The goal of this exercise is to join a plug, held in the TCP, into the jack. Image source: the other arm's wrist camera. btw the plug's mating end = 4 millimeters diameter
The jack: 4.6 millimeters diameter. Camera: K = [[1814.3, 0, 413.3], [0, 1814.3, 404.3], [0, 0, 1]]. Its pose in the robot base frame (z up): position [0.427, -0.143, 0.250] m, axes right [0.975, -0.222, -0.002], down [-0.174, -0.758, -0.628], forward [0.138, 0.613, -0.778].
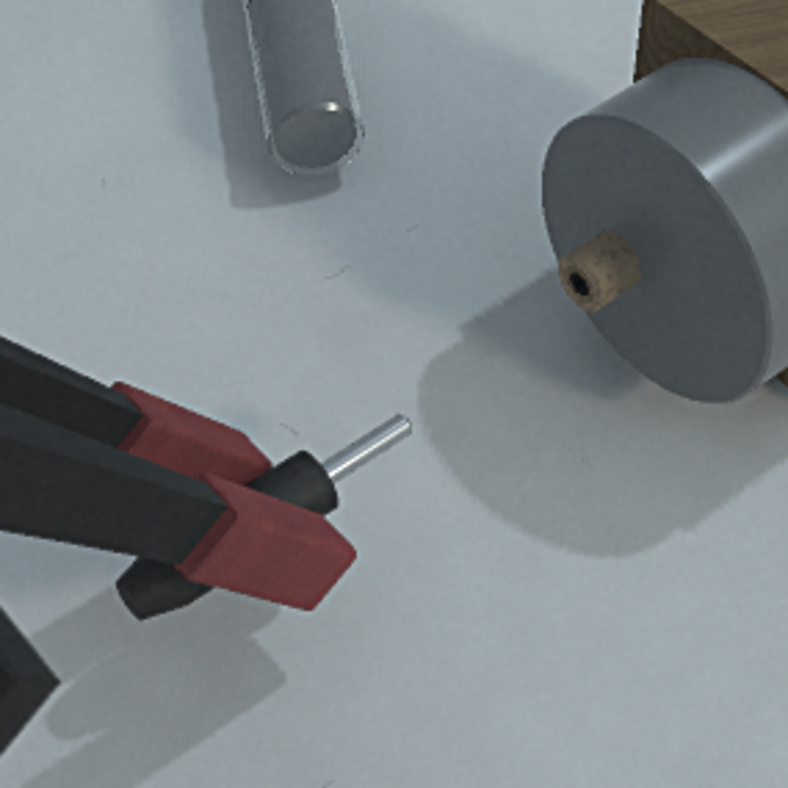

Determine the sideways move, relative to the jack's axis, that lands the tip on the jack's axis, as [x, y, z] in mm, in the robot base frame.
[0.2, -0.4, 7.8]

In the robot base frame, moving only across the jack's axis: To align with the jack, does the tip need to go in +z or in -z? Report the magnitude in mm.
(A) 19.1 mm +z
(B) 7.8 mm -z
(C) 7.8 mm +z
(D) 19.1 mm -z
C

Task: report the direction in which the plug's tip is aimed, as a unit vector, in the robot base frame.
[0.90, 0.44, 0.00]

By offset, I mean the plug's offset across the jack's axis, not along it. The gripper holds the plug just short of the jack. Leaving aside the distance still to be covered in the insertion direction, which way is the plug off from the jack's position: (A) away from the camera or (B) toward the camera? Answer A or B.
A

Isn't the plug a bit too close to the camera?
No

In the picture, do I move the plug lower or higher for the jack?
Move it higher in the picture.

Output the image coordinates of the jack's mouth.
[579, 284]

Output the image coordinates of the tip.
[406, 422]

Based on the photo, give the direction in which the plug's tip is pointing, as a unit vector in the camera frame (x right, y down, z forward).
[0.77, -0.49, 0.40]

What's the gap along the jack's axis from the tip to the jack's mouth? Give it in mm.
36.8 mm

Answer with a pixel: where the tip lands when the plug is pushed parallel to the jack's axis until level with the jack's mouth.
[574, 313]

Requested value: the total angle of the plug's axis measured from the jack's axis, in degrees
0.4°
